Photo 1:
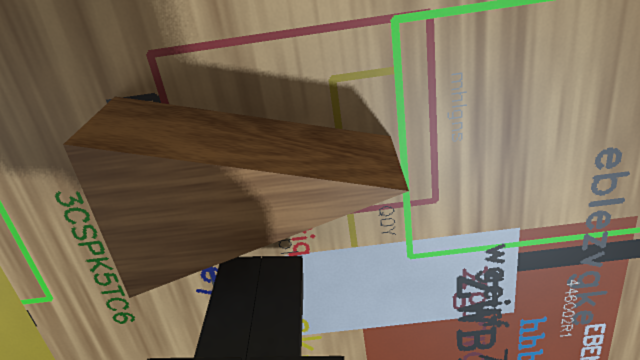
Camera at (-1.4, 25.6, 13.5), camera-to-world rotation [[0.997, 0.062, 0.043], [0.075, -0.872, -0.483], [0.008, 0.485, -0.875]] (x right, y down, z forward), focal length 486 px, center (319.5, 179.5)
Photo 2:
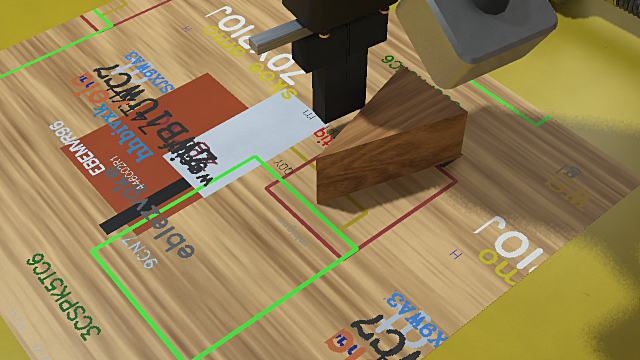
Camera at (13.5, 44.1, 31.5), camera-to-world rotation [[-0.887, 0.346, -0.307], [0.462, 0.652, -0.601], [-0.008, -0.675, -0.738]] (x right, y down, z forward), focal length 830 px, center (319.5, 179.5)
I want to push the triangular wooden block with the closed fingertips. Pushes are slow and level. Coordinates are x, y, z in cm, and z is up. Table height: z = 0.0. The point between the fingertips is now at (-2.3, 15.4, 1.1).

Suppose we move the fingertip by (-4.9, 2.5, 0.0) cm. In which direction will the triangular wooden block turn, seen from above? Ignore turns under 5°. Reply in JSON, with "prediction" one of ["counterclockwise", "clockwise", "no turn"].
{"prediction": "clockwise"}
